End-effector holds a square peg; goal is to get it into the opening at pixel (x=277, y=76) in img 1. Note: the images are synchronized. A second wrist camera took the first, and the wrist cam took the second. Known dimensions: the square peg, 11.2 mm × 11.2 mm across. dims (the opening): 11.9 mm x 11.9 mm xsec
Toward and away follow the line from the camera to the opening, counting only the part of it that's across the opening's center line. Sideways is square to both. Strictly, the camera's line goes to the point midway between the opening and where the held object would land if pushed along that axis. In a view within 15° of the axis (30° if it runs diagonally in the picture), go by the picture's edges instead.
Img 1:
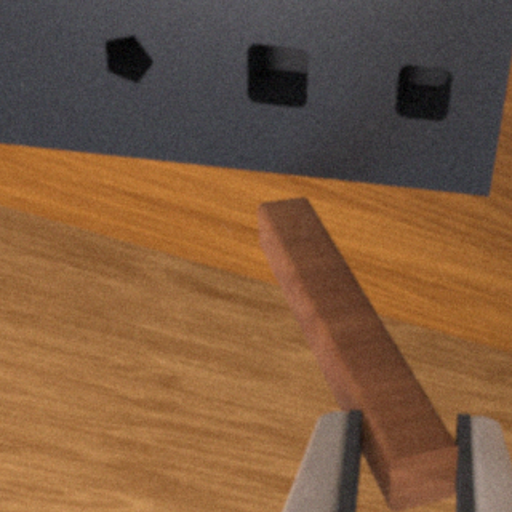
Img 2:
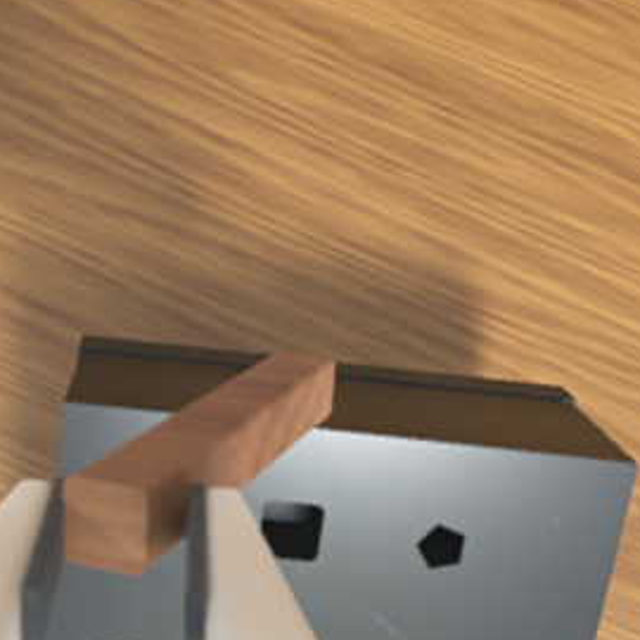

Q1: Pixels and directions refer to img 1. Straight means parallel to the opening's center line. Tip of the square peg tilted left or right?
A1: Left
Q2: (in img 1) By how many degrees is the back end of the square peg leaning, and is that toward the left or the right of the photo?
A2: 21.1°, toward the right.
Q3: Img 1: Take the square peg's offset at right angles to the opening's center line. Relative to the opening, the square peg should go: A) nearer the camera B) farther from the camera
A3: A
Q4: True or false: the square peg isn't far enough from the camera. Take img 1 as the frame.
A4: False
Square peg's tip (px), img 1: [284, 223]
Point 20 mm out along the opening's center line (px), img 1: [262, 114]
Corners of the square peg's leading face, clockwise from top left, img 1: [256, 203], [308, 196], [310, 242], [260, 249]
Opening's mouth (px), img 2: [290, 531]
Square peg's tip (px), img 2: [302, 383]
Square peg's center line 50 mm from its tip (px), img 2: [202, 455]
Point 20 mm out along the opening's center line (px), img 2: [299, 574]
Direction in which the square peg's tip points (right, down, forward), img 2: [0.41, -0.26, 0.88]
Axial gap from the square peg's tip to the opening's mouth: 4 mm
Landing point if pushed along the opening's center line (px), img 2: [301, 378]
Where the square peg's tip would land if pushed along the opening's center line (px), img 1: [286, 214]
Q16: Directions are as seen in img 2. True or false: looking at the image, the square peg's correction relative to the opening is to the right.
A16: False
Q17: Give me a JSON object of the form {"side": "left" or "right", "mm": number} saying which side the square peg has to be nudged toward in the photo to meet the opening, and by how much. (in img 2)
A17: {"side": "left", "mm": 9}
